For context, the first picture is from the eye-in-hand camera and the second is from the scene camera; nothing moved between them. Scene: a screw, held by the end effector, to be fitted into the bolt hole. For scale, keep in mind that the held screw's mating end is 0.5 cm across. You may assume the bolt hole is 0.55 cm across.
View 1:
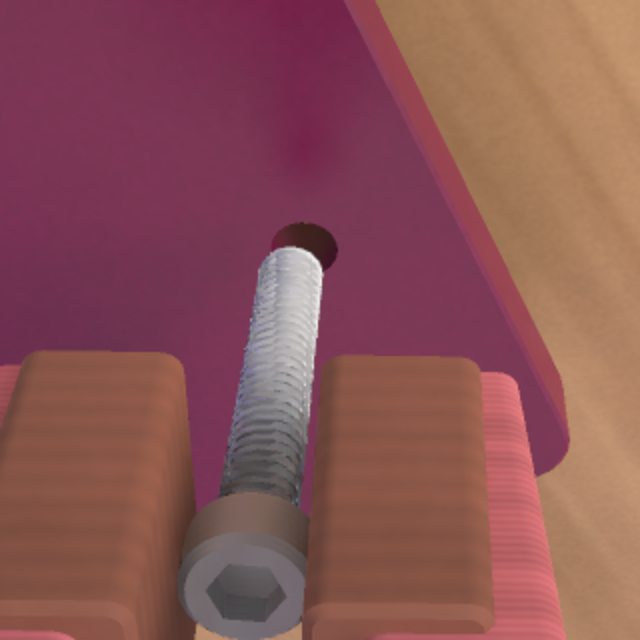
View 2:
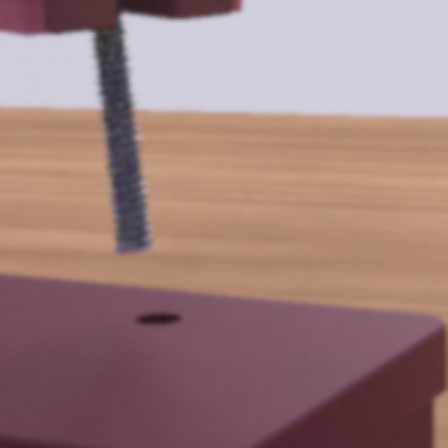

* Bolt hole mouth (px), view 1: (304, 249)
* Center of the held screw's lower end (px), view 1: (291, 273)
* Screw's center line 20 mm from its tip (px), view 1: (270, 424)
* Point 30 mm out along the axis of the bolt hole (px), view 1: (276, 520)
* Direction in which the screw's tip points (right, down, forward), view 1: [-0.03, -0.44, 0.90]
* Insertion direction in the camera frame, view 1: [-0.02, -0.56, 0.83]
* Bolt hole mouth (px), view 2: (158, 318)
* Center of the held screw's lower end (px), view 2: (135, 250)
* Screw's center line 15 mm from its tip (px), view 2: (119, 124)
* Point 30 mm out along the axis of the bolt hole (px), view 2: (146, 65)
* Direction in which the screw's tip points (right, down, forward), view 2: [0.12, 0.99, 0.08]
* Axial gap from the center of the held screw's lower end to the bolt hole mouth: 8 mm
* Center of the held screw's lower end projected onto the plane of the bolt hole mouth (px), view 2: (138, 314)
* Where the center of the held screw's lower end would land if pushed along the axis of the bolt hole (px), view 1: (298, 215)
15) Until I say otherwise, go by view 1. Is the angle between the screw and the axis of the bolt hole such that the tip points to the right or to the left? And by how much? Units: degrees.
Right, 0.7°
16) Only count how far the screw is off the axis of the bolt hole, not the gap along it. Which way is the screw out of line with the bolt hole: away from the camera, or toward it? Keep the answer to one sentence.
It is out of line toward the camera.
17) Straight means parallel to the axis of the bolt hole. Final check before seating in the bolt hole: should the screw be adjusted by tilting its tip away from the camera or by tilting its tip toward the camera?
It should be adjusted by tilting its tip 8.2° toward the camera.
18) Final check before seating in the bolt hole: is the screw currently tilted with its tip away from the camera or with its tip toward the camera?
It is tilted with its tip 8.2° away from the camera.
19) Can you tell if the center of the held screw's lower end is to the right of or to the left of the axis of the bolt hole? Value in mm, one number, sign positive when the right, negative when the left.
-1
